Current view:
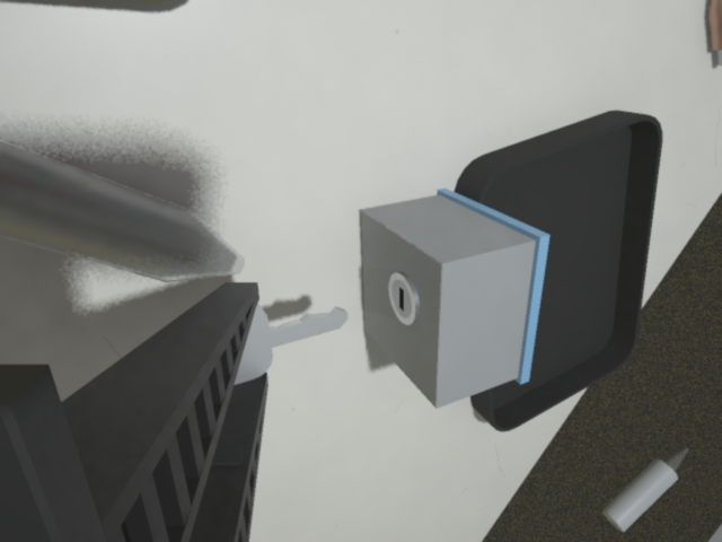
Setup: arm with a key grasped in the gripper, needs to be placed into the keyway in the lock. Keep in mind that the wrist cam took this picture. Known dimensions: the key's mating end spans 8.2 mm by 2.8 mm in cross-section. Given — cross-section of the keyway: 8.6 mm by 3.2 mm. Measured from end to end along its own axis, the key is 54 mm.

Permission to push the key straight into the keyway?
Yes. It's lined up and straight, so slide it straight in.

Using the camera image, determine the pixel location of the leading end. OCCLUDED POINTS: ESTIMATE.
[346, 314]

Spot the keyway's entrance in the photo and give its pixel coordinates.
[401, 298]

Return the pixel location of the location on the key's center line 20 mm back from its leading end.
[289, 329]

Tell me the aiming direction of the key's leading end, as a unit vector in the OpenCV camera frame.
[0.90, -0.21, 0.39]

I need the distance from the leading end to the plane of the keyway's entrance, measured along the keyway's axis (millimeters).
21

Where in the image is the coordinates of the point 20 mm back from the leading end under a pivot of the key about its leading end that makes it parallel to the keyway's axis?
[289, 329]

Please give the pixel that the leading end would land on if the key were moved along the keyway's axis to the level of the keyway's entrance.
[401, 298]
